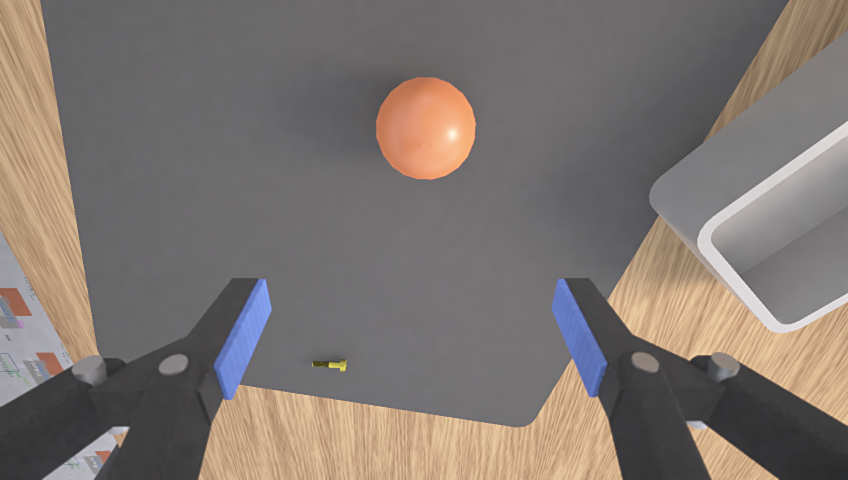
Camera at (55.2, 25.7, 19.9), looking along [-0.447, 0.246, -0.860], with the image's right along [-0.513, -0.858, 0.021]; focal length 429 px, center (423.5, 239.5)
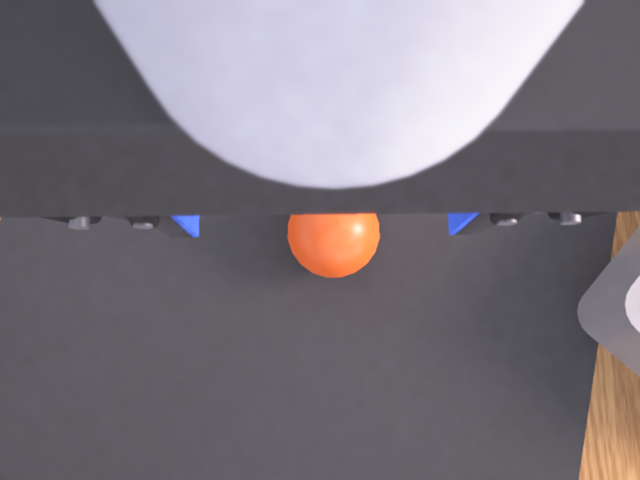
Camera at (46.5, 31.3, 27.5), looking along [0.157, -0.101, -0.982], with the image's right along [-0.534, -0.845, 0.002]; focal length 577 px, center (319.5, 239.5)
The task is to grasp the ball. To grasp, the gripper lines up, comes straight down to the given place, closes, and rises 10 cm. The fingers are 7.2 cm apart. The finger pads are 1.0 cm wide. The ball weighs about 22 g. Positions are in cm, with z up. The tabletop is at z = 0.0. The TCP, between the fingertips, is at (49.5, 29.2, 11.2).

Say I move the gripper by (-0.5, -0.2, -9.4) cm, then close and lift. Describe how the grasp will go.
It slips out as the fingers close.
